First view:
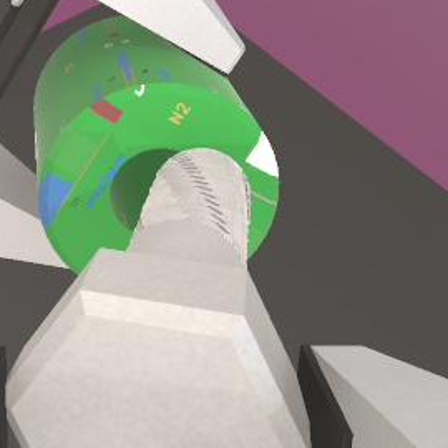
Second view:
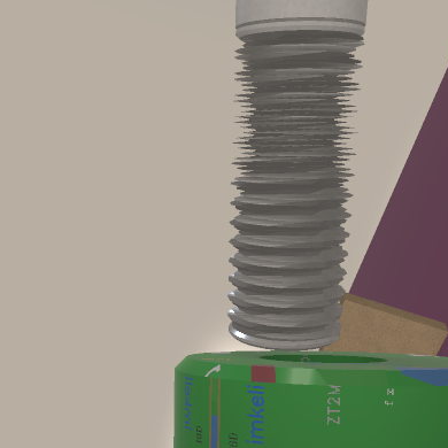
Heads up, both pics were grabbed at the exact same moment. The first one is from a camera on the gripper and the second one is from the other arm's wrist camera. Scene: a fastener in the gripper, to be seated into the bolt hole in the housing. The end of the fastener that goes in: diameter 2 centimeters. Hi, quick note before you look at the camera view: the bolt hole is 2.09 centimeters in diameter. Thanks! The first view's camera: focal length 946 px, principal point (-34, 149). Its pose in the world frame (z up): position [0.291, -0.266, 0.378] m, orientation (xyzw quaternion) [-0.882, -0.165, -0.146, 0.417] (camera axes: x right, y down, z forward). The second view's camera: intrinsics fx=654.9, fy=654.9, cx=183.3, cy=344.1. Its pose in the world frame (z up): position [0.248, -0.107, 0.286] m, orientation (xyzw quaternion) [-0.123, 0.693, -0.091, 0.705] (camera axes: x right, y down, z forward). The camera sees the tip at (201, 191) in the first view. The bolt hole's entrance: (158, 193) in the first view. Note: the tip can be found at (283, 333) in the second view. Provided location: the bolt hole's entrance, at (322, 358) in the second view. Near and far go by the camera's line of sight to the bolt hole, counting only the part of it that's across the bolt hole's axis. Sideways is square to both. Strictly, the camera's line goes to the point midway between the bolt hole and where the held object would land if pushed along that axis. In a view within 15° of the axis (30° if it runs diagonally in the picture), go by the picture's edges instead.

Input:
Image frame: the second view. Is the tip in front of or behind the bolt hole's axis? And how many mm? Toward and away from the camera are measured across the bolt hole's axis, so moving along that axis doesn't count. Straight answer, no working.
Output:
behind, 5.4 mm
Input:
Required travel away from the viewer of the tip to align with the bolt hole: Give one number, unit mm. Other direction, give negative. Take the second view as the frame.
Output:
-5.4
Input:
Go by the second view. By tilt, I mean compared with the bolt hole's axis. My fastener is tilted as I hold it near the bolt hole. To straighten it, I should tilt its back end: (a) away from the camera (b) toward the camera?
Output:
a
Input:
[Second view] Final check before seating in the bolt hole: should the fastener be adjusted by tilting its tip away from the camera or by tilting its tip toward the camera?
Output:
It should be adjusted by tilting its tip 16° toward the camera.
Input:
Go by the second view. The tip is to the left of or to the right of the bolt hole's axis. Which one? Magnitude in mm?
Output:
left, 6.5 mm
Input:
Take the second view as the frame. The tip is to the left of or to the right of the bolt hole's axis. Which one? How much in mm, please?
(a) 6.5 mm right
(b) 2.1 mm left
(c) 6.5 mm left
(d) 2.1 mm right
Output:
c
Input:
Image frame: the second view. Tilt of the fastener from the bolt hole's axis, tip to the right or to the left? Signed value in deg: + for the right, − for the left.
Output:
-2
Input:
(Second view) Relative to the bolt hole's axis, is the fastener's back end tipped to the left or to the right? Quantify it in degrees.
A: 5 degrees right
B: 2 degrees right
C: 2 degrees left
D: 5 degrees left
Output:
B
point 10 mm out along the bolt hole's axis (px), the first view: (165, 214)
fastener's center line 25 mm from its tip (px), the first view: (192, 230)
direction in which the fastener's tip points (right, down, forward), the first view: [0.30, -0.24, 0.92]
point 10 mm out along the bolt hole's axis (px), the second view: (323, 297)
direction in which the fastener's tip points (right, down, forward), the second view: [0.00, 0.95, 0.32]
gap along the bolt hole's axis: 3.8 mm
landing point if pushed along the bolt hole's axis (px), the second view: (283, 355)
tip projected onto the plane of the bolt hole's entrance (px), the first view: (198, 184)
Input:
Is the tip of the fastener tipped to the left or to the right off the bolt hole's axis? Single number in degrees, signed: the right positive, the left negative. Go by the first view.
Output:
10
